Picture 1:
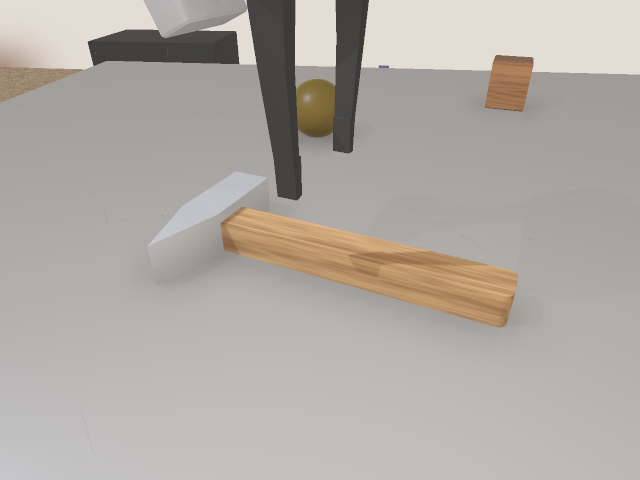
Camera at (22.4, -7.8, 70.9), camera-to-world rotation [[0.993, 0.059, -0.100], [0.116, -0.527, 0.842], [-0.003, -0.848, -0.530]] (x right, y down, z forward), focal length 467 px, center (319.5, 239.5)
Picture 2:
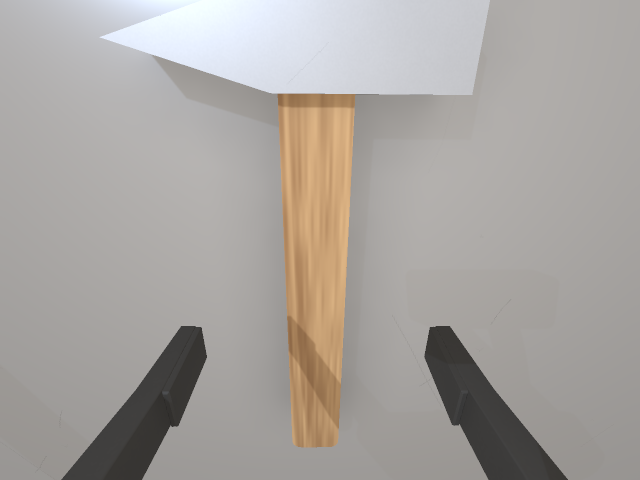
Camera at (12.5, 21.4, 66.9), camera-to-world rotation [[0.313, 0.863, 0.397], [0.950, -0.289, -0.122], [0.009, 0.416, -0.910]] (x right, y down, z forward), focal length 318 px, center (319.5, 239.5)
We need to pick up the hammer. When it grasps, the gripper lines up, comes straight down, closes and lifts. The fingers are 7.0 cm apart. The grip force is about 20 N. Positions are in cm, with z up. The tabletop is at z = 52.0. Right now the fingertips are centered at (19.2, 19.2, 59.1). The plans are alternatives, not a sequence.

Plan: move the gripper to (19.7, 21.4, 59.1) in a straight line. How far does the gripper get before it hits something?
All the way

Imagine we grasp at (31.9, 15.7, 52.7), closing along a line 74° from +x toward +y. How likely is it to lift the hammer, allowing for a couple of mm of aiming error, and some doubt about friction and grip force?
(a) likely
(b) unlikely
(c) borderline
b

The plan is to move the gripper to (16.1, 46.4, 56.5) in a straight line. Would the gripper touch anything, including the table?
Yes.

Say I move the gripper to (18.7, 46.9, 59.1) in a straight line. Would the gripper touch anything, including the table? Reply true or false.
false

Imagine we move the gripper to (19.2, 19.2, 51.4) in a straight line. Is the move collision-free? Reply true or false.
false
